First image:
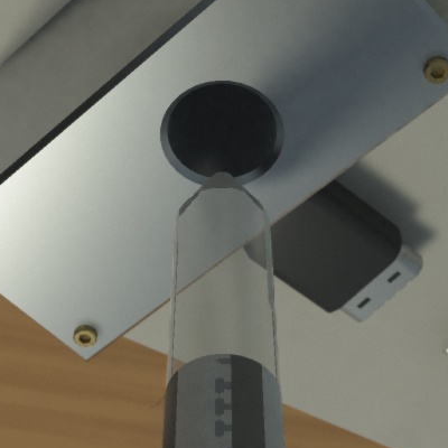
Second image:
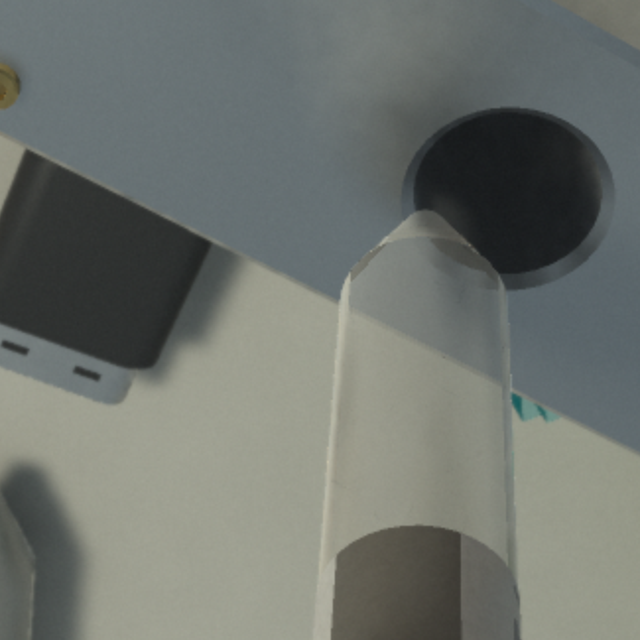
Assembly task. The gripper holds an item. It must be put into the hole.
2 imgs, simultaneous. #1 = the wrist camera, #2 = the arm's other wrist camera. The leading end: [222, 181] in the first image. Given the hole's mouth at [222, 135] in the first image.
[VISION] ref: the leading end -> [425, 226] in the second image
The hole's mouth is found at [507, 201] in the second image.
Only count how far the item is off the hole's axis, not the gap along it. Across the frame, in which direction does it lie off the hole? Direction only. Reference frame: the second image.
left
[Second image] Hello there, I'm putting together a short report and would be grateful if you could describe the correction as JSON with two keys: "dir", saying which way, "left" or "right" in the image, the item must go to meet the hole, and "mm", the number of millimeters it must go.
{"dir": "right", "mm": 8}
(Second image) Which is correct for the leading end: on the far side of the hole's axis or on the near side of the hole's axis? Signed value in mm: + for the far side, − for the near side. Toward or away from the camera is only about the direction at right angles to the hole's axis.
2
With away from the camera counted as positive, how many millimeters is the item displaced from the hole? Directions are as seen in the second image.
2 mm
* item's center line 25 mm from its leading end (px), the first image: [222, 271]
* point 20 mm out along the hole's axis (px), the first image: [222, 203]
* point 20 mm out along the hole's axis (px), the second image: [512, 321]
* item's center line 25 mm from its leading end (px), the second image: [422, 383]
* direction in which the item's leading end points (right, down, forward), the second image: [0.02, -0.56, 0.83]
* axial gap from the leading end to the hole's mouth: 1 mm
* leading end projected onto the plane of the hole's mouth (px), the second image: [425, 221]
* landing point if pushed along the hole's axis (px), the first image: [222, 178]
